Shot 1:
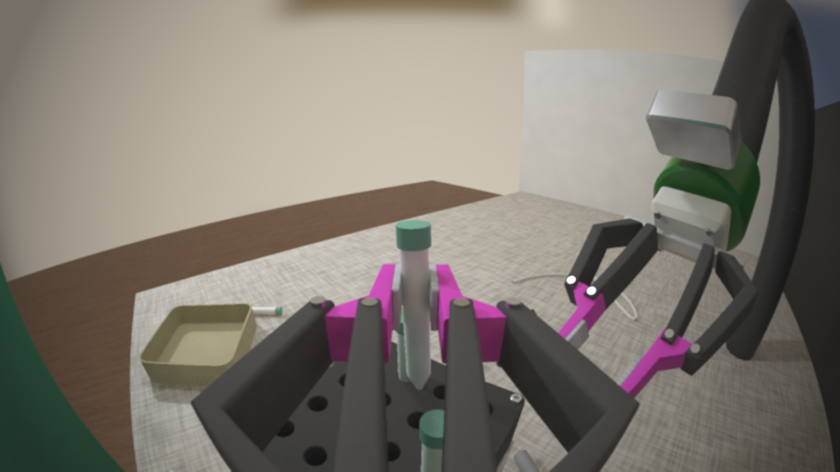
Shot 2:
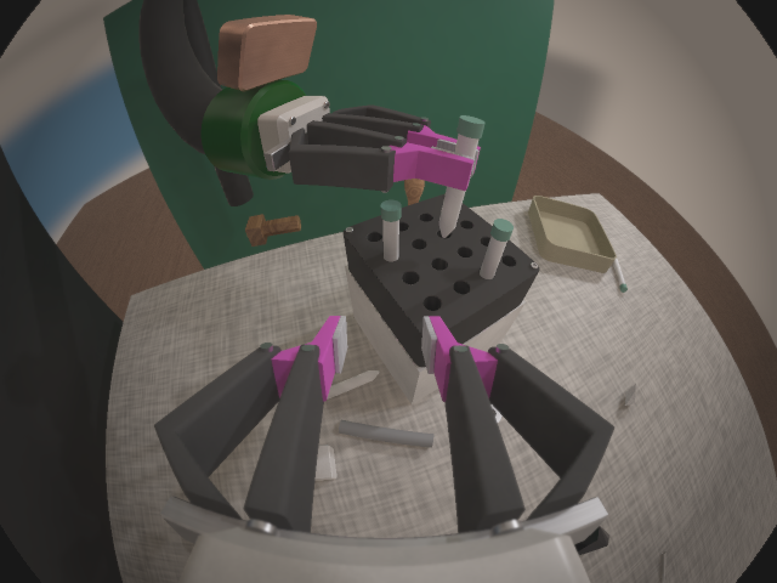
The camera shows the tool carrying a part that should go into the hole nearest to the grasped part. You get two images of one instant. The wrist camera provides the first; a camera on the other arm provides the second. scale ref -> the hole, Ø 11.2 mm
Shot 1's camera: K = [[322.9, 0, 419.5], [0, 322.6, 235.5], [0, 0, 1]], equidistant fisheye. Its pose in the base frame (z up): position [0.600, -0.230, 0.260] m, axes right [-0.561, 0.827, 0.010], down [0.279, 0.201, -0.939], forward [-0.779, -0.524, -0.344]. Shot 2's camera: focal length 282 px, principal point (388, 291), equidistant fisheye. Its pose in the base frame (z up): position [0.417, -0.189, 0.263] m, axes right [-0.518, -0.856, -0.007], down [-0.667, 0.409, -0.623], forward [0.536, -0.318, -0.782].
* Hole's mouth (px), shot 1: (418, 420)
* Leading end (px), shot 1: (419, 387)
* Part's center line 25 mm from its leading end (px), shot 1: (417, 344)
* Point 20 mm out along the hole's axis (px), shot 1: (418, 394)
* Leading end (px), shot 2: (443, 236)
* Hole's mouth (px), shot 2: (439, 263)
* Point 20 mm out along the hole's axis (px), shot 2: (443, 242)
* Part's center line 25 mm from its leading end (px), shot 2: (452, 203)
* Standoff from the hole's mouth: 24.9 mm
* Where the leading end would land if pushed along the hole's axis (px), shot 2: (439, 264)
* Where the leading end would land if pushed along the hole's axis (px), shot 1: (418, 419)

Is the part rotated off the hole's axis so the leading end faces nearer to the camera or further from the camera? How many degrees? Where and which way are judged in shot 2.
Nearer, 1°

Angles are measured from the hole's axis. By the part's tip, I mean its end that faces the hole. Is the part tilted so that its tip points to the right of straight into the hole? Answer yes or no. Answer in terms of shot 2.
no
